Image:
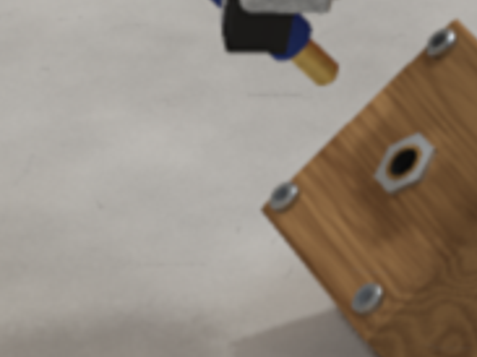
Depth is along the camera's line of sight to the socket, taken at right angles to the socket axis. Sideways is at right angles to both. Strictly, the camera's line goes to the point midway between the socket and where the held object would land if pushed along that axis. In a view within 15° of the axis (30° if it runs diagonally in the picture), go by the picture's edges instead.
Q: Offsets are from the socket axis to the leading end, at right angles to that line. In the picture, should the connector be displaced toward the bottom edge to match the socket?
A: Yes
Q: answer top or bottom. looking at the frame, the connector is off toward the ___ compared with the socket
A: top
